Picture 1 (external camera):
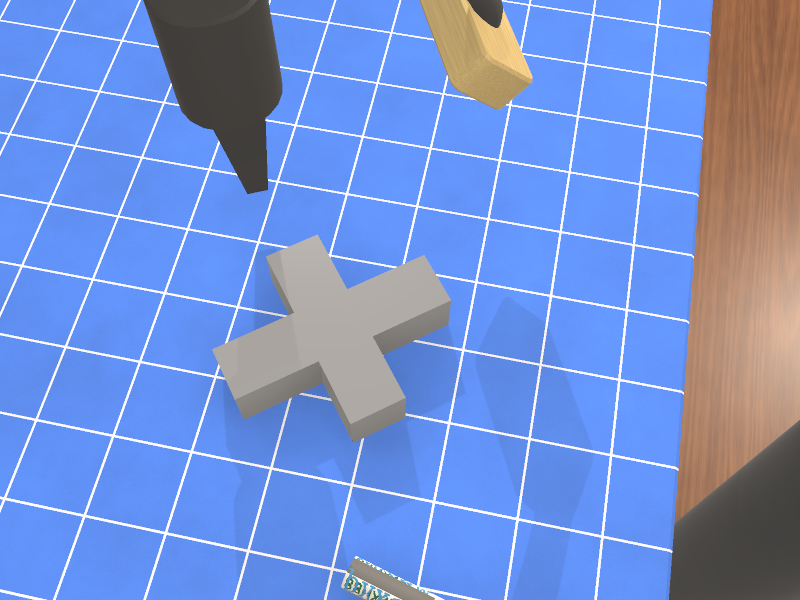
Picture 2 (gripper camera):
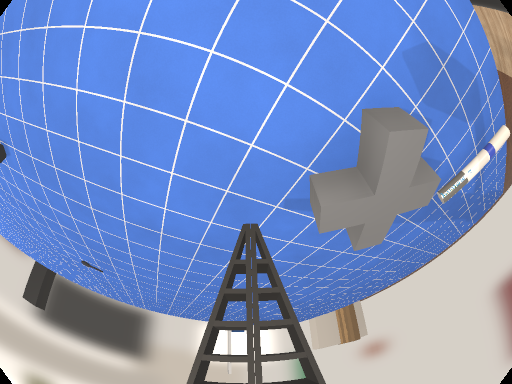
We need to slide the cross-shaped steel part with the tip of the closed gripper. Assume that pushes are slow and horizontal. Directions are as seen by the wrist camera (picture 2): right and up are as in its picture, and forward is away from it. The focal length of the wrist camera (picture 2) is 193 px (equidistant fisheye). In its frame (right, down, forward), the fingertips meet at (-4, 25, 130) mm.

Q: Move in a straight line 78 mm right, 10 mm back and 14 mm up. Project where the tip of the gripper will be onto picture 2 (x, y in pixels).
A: (362, 207)

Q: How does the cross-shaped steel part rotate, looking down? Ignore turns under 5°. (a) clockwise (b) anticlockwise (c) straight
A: c

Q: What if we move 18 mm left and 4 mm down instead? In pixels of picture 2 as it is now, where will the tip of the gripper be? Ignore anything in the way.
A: (224, 234)

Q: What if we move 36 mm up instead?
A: (250, 176)
